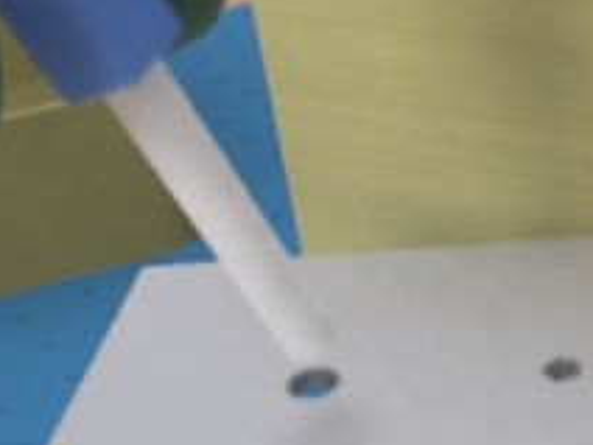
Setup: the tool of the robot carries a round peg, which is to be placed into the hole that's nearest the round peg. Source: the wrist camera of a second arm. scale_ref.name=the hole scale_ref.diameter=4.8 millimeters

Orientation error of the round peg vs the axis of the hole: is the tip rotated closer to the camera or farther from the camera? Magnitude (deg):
15 deg farther

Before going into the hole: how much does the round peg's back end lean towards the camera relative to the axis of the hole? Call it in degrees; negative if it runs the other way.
15

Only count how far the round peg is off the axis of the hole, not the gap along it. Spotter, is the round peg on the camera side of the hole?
Yes

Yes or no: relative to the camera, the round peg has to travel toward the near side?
No
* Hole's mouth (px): (313, 383)
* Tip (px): (310, 339)
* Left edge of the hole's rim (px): (285, 388)
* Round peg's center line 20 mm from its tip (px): (198, 174)
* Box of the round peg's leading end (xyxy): [285, 318, 335, 361]
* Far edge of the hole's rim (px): (310, 368)
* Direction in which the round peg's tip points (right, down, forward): [0.33, 0.58, 0.74]
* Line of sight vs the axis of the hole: 57 deg
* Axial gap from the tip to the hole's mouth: 4.9 mm
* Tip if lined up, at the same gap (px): (303, 335)
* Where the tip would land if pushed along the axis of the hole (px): (320, 387)
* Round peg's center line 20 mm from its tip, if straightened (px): (264, 117)
